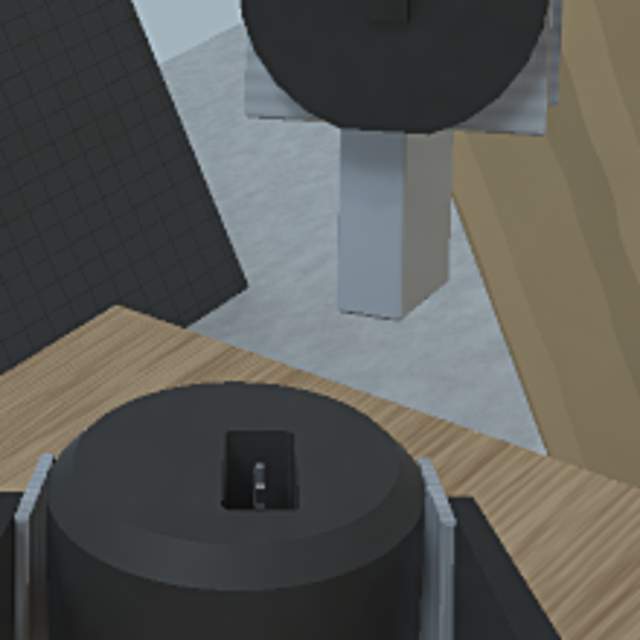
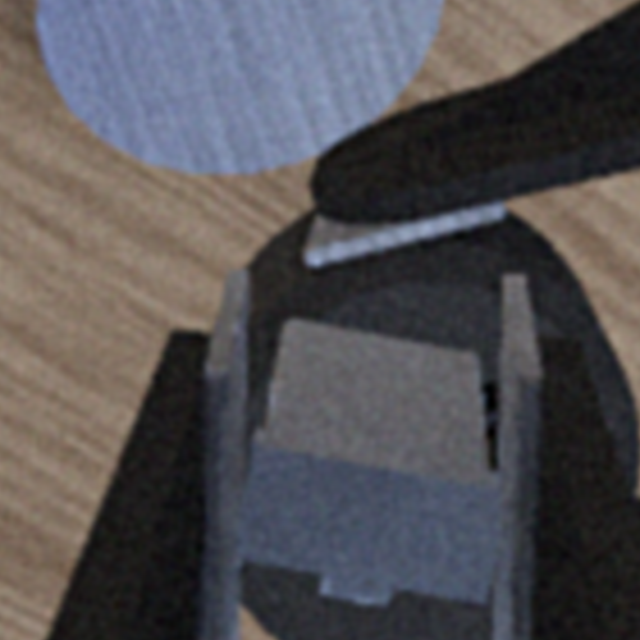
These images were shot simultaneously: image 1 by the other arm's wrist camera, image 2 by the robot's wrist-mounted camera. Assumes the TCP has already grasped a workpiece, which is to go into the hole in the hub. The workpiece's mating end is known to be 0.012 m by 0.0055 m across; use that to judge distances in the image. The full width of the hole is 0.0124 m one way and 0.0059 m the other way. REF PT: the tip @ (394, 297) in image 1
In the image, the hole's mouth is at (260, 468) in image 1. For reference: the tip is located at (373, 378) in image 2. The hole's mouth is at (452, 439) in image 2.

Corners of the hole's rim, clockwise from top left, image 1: (224, 430), (294, 431), (300, 511), (221, 510)
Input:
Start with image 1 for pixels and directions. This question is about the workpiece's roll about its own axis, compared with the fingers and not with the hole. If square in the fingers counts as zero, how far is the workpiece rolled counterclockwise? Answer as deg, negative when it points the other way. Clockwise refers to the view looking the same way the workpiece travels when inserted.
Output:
-10
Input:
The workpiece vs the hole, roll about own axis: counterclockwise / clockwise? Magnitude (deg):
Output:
27° clockwise
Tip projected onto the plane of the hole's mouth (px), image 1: (388, 448)
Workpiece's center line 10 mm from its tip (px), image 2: (372, 449)
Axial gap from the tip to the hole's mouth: 13.1 mm
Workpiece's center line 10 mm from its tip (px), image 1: (397, 174)
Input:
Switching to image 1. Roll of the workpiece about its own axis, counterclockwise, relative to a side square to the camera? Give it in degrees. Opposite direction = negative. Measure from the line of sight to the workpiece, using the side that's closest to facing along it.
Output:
-20
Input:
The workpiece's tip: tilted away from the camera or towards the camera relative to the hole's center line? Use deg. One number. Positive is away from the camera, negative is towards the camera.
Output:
-5
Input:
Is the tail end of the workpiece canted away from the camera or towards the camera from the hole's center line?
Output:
Away
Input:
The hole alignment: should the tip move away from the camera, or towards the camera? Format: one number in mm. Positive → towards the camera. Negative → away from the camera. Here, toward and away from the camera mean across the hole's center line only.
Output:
4.3
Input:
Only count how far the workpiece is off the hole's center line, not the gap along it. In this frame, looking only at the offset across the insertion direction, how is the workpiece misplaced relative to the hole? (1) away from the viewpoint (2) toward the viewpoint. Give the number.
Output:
1
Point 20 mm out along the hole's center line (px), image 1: (264, 227)
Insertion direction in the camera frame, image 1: [-0.02, 0.98, 0.18]
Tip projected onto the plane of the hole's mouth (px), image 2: (360, 305)
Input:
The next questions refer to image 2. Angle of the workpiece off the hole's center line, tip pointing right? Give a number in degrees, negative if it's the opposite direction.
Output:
5
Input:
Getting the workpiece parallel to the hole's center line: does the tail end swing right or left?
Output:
Right
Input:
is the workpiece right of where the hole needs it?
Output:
no
